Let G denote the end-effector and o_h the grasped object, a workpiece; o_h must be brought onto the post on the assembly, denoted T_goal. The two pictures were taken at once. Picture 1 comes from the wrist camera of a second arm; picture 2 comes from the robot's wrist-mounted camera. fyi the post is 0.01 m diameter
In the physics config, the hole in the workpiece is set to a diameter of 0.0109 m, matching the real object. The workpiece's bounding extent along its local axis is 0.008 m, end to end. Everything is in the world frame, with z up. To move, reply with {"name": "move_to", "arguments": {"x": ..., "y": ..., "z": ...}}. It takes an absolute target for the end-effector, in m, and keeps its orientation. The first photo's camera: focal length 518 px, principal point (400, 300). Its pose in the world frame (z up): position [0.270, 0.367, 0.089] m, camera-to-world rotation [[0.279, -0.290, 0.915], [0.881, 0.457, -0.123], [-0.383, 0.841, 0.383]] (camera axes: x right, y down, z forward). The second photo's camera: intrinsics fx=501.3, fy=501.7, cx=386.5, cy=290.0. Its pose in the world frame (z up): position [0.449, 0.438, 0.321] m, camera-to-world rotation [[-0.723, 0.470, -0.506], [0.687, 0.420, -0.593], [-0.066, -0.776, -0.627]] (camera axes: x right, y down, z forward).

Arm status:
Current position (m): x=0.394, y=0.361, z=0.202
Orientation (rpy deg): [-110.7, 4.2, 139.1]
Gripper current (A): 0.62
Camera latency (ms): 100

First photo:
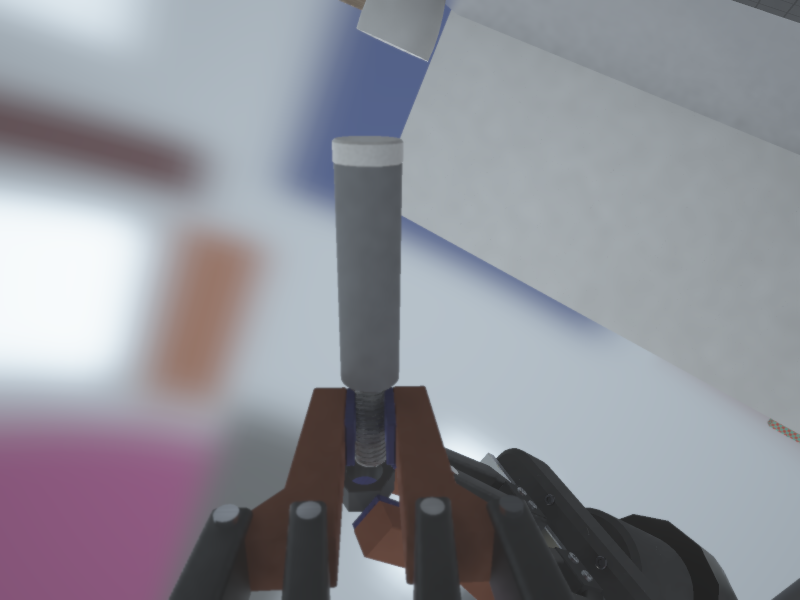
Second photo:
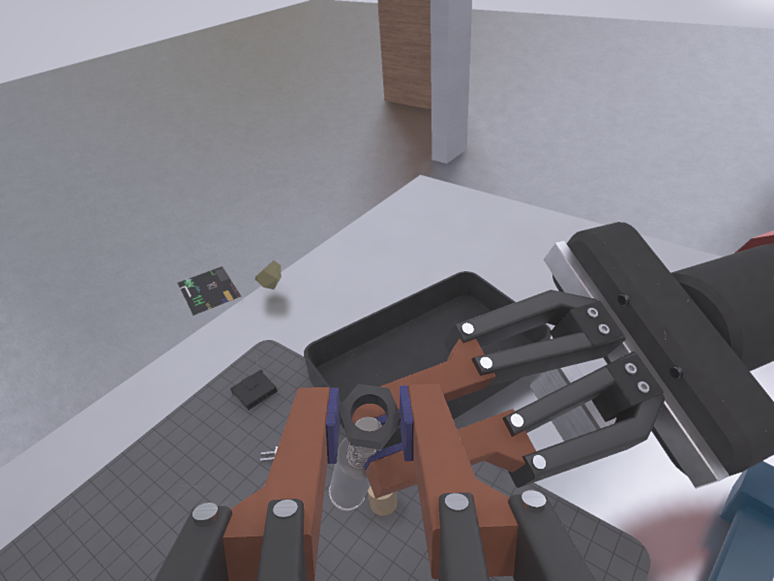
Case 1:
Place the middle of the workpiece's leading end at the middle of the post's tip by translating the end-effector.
{"name": "move_to", "arguments": {"x": 0.395, "y": 0.361, "z": 0.197}}
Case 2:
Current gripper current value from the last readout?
0.62 A
